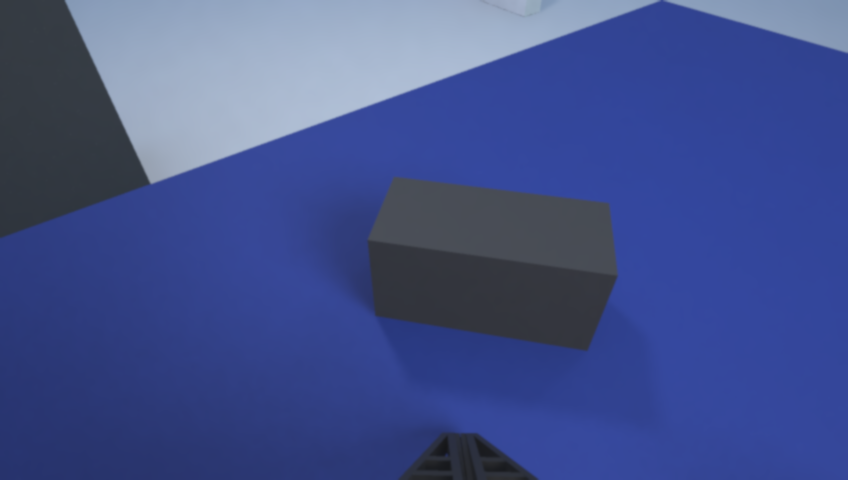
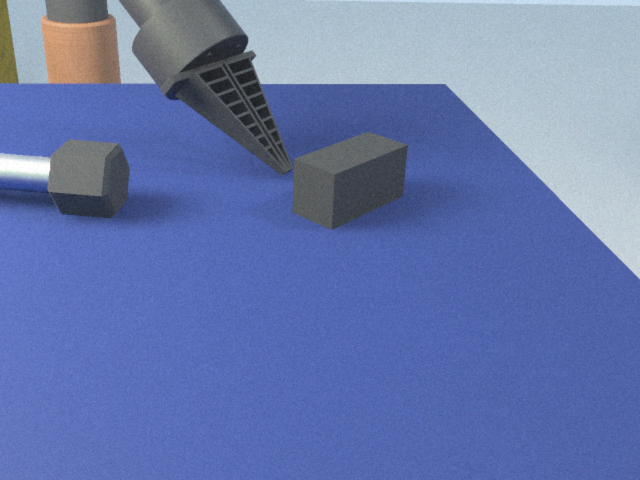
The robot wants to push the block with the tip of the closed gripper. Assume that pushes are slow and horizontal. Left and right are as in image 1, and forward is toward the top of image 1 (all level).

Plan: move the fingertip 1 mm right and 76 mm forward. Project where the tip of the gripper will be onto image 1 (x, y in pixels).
(453, 258)

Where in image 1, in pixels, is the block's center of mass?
(488, 261)

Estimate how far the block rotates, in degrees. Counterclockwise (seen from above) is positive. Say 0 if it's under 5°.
-38
